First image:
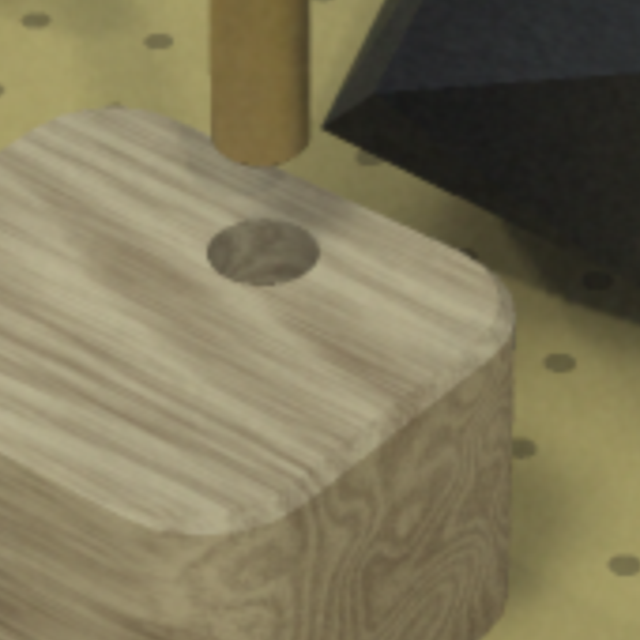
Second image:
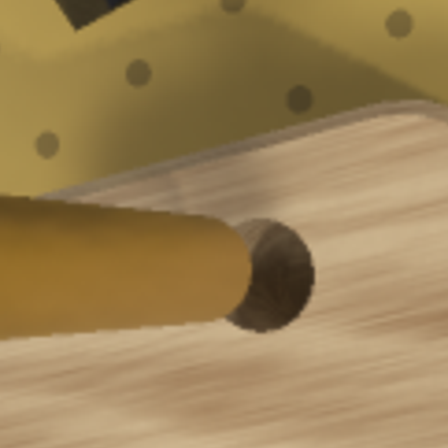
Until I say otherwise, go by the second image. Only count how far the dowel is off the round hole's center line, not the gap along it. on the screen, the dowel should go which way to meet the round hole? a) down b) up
a
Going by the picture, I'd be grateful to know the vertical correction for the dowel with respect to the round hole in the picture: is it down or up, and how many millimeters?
Down, 0.6 mm
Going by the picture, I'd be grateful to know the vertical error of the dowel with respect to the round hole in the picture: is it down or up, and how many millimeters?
Up, 0.6 mm
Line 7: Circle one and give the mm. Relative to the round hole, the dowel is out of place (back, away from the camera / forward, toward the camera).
Back, away from the camera, 0.8 mm
